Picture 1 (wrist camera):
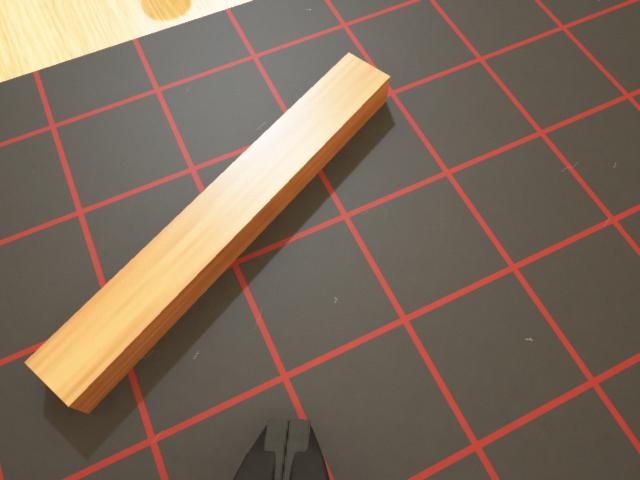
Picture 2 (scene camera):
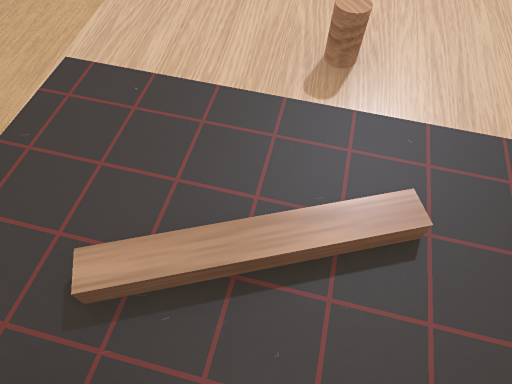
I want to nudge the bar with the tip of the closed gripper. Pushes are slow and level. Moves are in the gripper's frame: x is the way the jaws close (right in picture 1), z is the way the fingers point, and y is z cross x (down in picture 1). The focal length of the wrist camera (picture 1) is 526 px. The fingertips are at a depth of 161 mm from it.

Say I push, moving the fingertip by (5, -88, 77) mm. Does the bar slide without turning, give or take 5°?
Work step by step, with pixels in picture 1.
The push goes from (289, 433) to (316, 126).
In picture 1, it goes mostly up.
The center of mass is at (235, 210).
The push's line passes right of the center of mass.
Pushing up, right of the center of mass, turns it counterclockwise.
Answer: No

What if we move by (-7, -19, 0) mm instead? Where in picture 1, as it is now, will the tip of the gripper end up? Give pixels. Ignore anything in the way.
(267, 378)

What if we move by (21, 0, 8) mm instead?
(358, 420)

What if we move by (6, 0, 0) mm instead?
(308, 434)

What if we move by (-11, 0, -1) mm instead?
(251, 435)
